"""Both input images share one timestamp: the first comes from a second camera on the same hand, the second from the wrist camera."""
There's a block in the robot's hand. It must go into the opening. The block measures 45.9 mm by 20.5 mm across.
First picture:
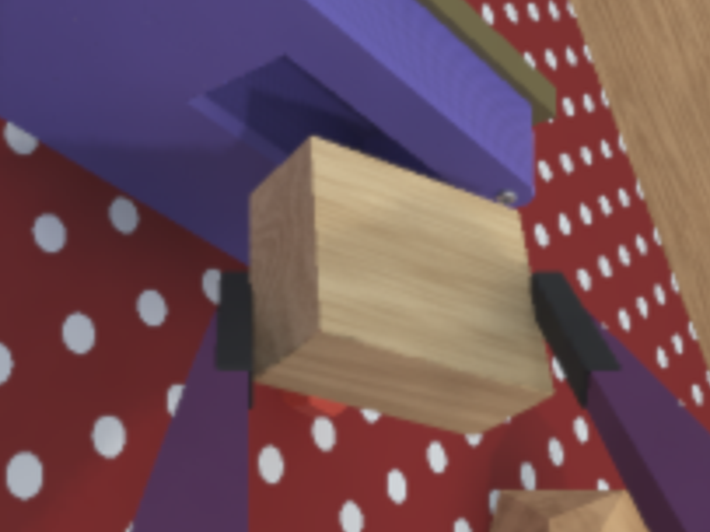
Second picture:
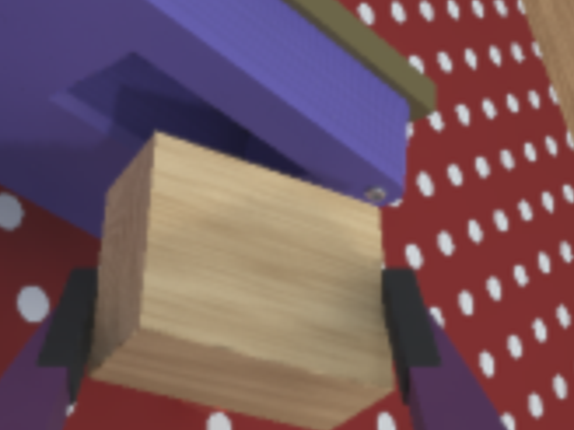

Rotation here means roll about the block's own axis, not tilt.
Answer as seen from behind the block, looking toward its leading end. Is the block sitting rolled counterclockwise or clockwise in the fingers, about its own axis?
clockwise
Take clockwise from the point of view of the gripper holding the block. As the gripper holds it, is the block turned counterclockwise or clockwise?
clockwise
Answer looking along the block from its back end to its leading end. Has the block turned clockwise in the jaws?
yes
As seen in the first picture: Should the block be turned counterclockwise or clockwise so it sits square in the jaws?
counterclockwise
